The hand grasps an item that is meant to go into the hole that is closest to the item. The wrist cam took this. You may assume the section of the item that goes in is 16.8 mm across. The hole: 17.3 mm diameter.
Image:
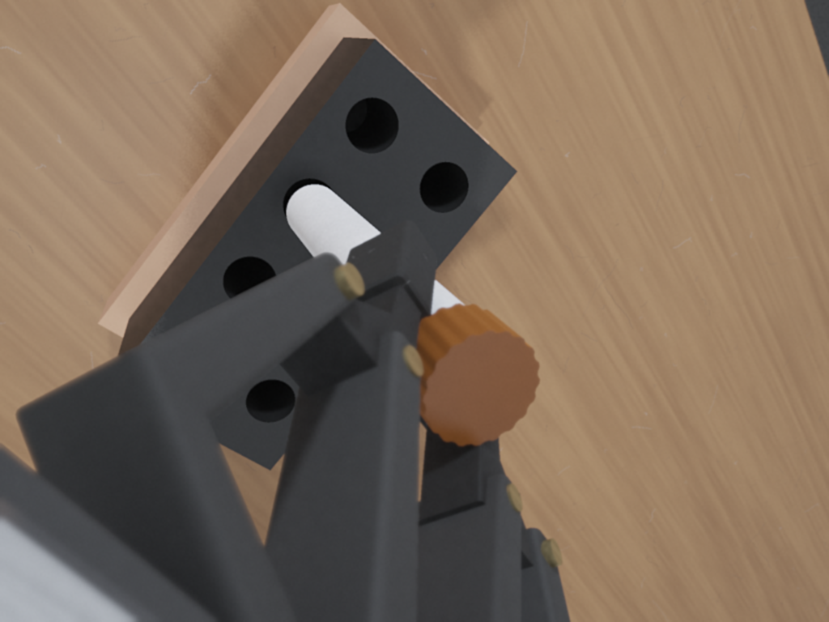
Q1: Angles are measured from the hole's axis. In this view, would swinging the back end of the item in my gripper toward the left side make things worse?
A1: No
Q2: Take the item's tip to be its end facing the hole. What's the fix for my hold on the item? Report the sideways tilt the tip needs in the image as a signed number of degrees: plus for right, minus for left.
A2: 6.2°
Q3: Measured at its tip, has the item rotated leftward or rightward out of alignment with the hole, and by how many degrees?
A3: Leftward, 6.2°
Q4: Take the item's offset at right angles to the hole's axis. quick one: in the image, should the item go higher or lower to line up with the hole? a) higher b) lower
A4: b
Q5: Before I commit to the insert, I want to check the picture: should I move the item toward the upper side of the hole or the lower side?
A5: Move it toward the lower side in the picture.
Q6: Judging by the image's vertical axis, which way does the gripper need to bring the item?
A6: Down
